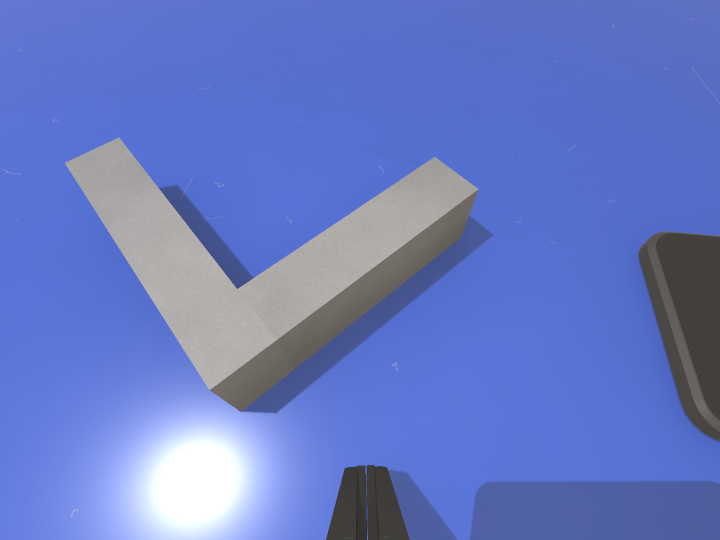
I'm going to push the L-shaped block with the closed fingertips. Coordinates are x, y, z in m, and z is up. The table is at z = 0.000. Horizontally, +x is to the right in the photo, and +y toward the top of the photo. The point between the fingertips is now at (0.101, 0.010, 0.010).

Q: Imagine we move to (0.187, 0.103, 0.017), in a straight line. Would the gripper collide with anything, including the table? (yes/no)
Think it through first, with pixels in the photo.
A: Path of the gripper's tip: (366, 476) to (603, 185)
Height above the table: 0.010 m to 0.017 m
Nothing is in the way.
Answer: no

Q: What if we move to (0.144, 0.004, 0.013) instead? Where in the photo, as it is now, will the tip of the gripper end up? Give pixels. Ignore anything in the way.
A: (546, 505)
